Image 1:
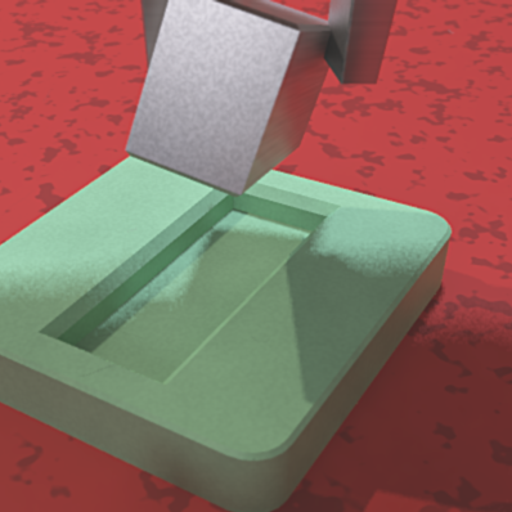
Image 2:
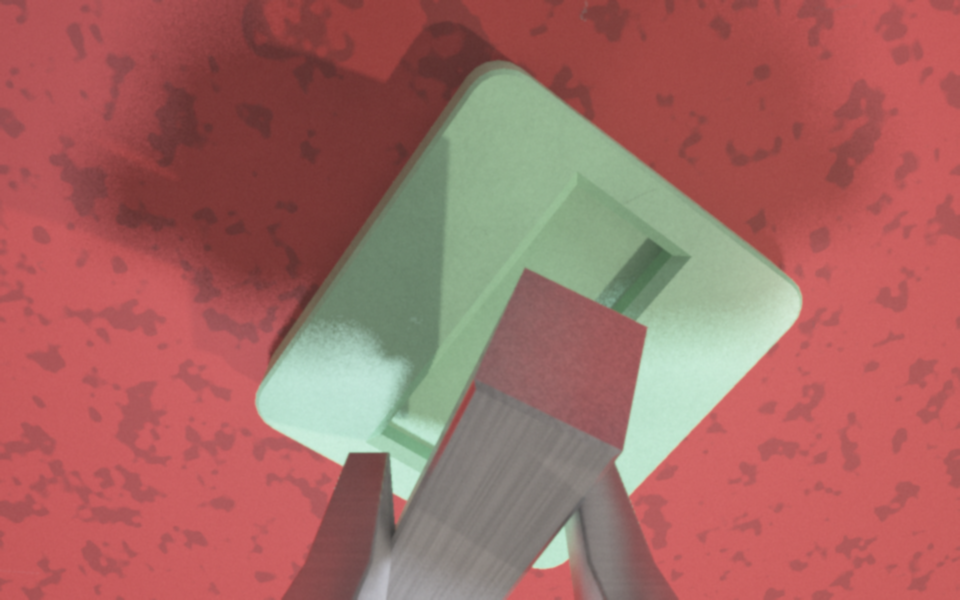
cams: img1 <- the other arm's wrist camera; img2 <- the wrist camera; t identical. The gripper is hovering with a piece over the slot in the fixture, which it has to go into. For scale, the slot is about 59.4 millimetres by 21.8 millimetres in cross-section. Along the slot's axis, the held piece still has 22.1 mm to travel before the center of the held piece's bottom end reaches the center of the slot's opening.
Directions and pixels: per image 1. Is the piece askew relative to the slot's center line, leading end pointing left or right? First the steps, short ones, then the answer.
Leading end at (225, 152)
20 mm back along its center line: (266, 31)
If it were straight, that would be at (225, 32)
The difference has a component of 41.5 px right
At about 6.43 px/mm, that's 41.5 / 6.43 = 6.5 mm
Its rear end leans asin(6.5 / 20) = 19° that way, so its leading end points left
Answer: left
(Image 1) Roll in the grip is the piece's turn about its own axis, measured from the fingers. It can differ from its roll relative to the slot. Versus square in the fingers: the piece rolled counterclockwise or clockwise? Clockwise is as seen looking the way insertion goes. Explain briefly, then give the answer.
Across its leading end, its midline runs from (181, 135) to (269, 169)
Square in the fingers, that would run from (179, 138) to (270, 165)
So it's rolled about 20° clockwise
Answer: clockwise
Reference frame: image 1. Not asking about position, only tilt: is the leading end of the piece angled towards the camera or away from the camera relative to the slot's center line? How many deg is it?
towards, 15°
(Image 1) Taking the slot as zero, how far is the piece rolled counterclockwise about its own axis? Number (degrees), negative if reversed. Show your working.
Across its leading end, its midline runs from (181, 135) to (269, 169)
Matched to the slot, that would run from (185, 134) to (266, 170)
So it's rolled about 15° counterclockwise
Answer: 15
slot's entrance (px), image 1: (203, 263)
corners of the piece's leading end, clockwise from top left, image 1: (130, 156), (217, 120), (294, 149), (235, 197)
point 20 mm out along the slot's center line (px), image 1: (202, 164)
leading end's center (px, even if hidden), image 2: (511, 420)
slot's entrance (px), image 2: (521, 353)
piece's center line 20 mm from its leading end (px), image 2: (472, 524)
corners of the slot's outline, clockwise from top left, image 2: (578, 187), (675, 259), (473, 492), (379, 439)
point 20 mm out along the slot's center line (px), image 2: (535, 412)
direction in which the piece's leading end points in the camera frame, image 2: [0.29, -0.57, 0.77]
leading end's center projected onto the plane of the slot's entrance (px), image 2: (500, 353)
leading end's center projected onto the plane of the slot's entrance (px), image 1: (224, 262)
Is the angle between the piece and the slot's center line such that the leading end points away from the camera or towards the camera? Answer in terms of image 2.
towards
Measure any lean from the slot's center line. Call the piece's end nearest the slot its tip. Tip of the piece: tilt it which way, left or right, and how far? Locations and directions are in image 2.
22° to the left
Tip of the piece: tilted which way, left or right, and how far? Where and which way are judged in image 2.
22° to the right
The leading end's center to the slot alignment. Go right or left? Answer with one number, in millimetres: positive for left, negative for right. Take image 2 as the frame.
-3.9
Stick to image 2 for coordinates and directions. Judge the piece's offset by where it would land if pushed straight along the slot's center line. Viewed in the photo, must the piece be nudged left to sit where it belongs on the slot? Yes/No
No
